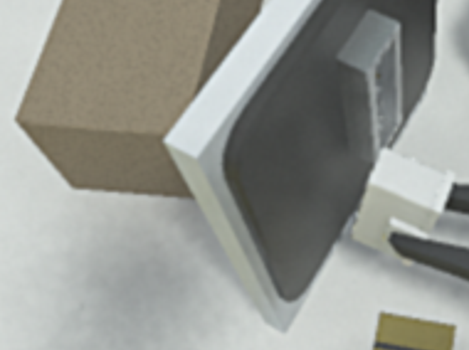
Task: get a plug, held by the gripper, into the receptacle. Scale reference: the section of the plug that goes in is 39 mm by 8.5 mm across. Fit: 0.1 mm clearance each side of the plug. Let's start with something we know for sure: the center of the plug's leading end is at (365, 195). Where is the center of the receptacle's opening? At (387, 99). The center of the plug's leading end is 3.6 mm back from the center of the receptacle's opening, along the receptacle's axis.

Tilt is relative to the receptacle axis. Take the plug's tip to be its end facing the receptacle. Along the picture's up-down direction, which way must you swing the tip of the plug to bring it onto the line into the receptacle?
Upward

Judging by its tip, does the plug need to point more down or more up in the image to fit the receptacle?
up

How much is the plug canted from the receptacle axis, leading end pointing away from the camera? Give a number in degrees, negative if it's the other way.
-11

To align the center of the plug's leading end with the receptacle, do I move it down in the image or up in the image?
Up

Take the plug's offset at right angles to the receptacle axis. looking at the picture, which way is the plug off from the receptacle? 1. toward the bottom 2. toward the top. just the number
1

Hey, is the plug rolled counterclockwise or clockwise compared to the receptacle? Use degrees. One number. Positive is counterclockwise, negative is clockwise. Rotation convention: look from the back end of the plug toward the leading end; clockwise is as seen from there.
-1

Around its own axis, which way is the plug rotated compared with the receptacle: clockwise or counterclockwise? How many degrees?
Clockwise, 1 deg

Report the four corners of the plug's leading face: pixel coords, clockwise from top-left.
(383, 145), (363, 206), (349, 238), (367, 181)

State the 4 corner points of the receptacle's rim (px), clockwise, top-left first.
(395, 37), (398, 124), (380, 153), (374, 70)

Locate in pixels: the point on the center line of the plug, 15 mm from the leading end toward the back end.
(427, 222)

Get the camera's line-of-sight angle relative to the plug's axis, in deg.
88 deg

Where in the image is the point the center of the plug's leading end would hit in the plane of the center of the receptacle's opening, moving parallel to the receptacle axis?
(351, 188)
